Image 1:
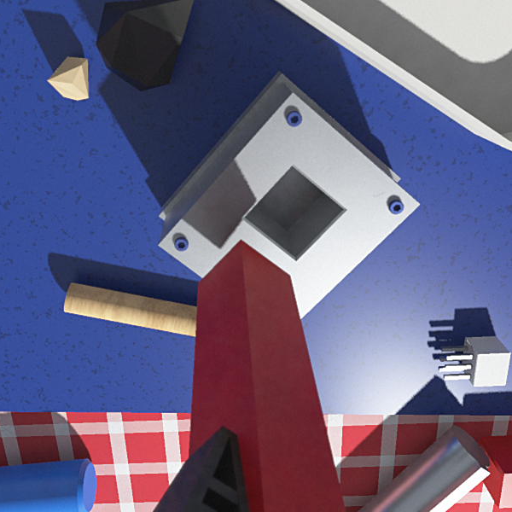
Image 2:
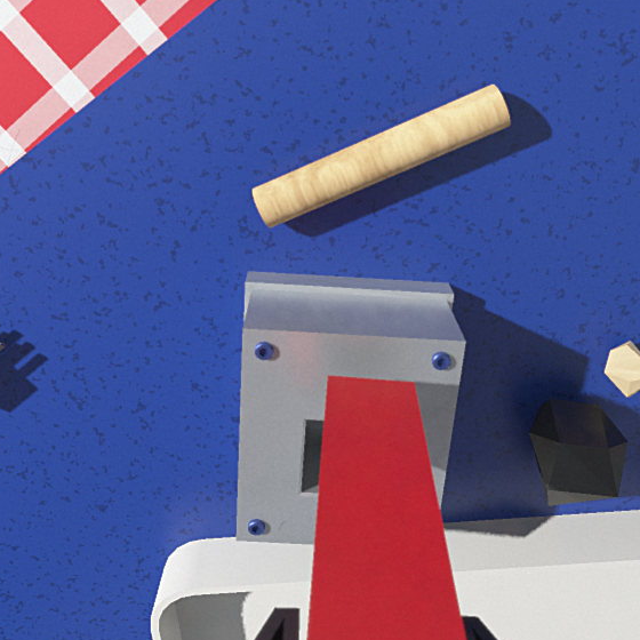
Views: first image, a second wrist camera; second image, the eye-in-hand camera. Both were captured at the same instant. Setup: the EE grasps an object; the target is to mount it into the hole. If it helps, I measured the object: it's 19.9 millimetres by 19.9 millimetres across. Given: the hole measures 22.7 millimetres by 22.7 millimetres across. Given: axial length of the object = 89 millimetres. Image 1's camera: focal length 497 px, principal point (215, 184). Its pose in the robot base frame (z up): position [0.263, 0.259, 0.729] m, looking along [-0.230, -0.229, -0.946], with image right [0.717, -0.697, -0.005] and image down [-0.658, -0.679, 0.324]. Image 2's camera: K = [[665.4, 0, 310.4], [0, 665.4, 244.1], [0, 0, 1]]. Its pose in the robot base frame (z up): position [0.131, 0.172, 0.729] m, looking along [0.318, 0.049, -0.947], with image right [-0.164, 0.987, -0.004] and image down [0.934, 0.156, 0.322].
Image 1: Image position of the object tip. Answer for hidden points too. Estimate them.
(244, 276)

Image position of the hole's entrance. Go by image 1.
(294, 214)

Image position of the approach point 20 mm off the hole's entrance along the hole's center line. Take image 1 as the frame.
(304, 241)

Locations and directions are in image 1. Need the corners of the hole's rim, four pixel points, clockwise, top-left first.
(292, 166), (344, 210), (296, 258), (244, 218)

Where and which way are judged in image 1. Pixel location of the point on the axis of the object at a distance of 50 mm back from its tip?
(255, 411)

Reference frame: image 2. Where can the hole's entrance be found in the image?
(346, 460)

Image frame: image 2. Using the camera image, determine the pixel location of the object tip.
(367, 414)

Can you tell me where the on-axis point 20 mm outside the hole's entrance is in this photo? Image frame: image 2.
(350, 514)

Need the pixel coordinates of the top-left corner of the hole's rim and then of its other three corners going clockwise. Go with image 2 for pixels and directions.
(305, 421), (393, 426), (384, 498), (300, 494)

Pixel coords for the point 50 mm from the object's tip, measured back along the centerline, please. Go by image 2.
(374, 568)

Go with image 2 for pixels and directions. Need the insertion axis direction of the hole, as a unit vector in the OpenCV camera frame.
[0.00, -0.32, 0.95]

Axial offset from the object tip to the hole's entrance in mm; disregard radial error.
12.5 mm

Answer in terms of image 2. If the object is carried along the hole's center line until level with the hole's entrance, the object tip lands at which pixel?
(363, 386)

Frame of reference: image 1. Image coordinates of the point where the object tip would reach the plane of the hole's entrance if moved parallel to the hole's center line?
(242, 257)

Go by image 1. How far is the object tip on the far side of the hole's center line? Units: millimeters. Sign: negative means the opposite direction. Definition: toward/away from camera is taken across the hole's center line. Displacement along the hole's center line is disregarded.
11.3

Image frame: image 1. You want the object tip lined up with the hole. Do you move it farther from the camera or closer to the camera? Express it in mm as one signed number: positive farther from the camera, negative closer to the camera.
-11.3

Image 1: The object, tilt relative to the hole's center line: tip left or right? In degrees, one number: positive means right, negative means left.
1

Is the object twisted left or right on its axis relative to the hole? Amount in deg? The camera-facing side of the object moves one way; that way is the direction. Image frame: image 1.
0°

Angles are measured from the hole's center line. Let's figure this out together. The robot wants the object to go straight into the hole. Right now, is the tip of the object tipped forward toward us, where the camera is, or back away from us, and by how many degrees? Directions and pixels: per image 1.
Forward toward us, 5 degrees.

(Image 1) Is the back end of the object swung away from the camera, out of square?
Yes

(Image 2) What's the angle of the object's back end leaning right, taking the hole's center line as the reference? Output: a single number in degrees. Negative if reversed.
-3
